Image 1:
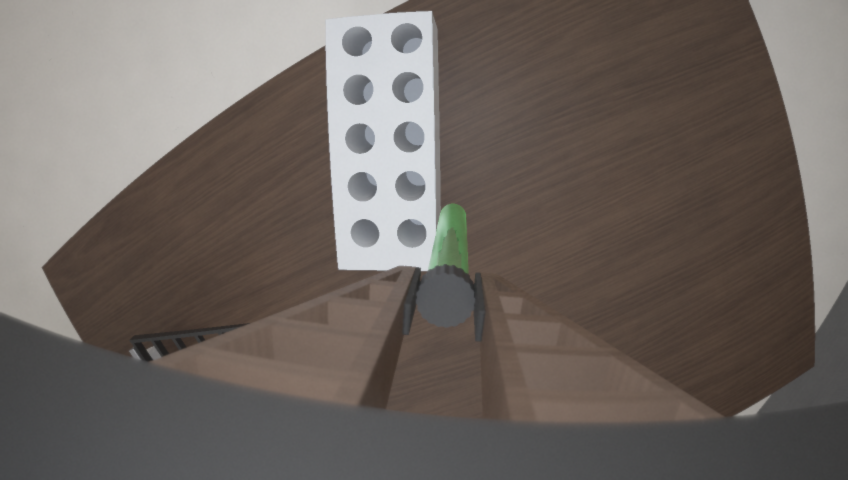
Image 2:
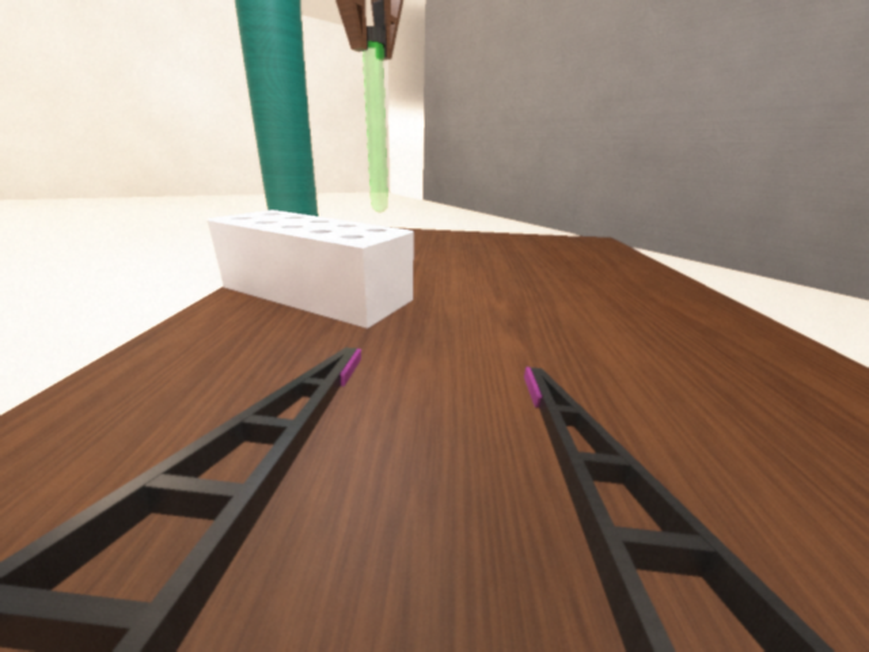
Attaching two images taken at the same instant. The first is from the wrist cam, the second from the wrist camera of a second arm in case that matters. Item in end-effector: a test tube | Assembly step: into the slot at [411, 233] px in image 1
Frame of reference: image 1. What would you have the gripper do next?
Move the test tube 19 mm left and 18 mm to the far side. Then push it straight in.
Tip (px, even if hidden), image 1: (453, 213)
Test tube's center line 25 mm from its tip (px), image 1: (452, 225)
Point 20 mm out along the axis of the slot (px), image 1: (407, 244)
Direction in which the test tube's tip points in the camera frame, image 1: [0.08, -0.28, 0.96]
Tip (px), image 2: (380, 212)
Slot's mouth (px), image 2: (376, 230)
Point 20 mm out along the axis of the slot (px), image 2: (375, 200)
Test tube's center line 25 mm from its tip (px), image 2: (378, 176)
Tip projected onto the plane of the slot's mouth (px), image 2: (380, 223)
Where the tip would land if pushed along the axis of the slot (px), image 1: (453, 210)
